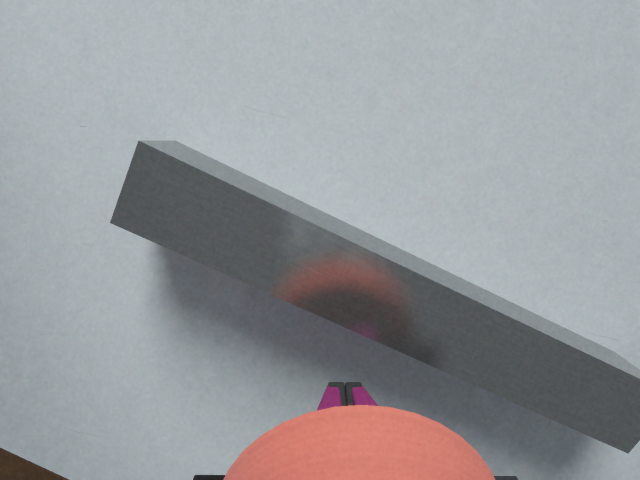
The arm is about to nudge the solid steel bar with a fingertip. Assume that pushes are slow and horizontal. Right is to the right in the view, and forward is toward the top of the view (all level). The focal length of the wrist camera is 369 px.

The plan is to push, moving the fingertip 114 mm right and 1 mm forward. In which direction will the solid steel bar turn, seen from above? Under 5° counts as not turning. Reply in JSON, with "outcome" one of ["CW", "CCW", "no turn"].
{"outcome": "CCW"}

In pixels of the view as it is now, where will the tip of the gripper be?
(623, 390)

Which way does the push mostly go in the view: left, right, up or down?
right

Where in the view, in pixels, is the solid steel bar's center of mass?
(402, 297)
